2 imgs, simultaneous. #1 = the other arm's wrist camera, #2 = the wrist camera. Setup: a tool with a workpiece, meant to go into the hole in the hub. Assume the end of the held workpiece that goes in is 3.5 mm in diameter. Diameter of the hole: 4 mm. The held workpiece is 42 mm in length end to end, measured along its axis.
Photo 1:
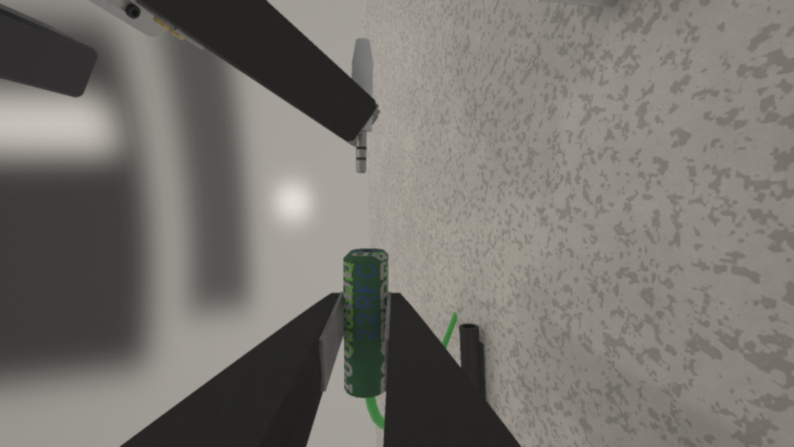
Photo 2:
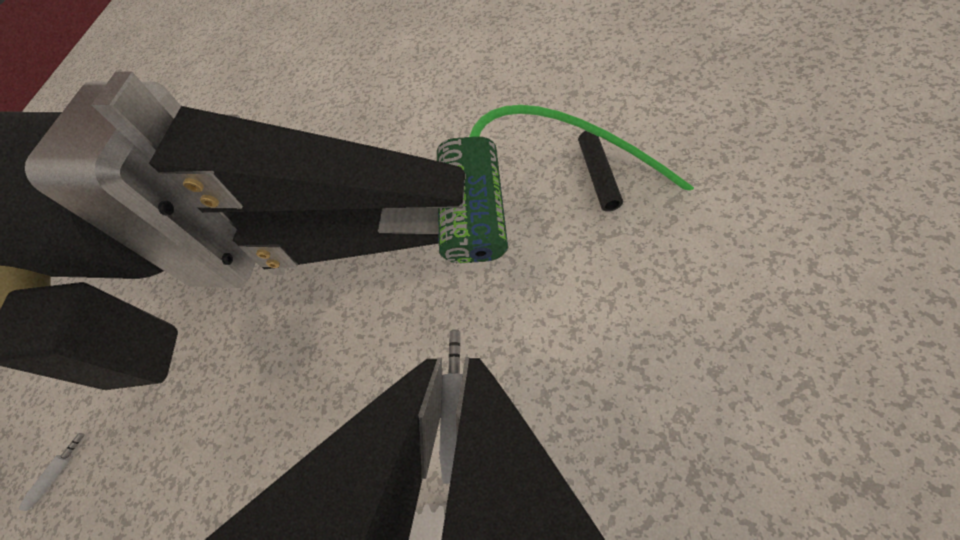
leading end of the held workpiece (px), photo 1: [361, 173]
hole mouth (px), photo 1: [367, 251]
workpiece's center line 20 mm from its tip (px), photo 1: [361, 112]
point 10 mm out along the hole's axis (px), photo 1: [367, 224]
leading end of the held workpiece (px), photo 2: [455, 330]
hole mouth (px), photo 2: [480, 253]
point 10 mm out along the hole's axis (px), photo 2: [482, 279]
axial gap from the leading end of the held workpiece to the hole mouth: 27.8 mm
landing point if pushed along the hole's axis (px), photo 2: [451, 253]
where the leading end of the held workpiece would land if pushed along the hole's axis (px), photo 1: [361, 255]
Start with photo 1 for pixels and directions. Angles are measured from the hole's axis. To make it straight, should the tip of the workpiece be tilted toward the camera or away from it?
The tip should be tilted 4° toward the camera.
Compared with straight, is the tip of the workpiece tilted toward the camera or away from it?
The tip is tilted 4° away from the camera.
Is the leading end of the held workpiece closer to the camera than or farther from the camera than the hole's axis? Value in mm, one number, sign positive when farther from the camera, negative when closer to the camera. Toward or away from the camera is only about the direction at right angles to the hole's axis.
-9.8
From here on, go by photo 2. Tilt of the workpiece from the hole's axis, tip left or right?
right
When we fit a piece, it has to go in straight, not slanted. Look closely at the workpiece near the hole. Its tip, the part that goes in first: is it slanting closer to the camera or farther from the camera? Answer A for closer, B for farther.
A
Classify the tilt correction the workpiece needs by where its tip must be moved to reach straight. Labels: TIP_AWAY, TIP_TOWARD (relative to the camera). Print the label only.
TIP_AWAY
